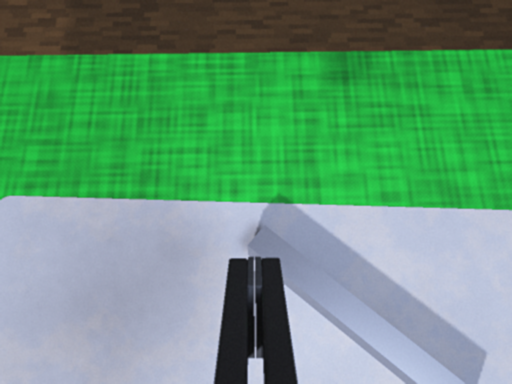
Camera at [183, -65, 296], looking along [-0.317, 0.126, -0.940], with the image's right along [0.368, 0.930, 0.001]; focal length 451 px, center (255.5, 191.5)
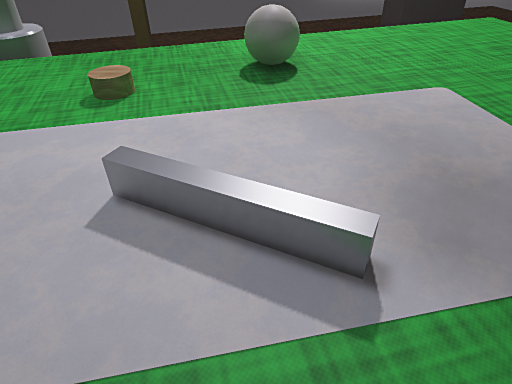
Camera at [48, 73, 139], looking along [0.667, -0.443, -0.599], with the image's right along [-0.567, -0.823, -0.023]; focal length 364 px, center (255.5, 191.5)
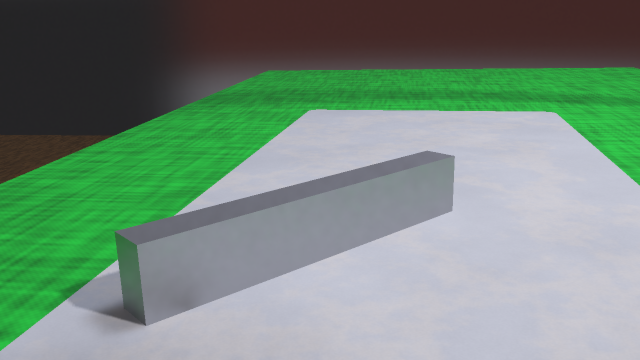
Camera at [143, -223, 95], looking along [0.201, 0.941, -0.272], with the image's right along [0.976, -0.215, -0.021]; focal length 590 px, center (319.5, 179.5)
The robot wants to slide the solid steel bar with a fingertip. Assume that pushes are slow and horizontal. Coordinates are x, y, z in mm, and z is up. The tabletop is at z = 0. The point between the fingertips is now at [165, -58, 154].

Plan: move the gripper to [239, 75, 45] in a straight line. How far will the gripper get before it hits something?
All the way
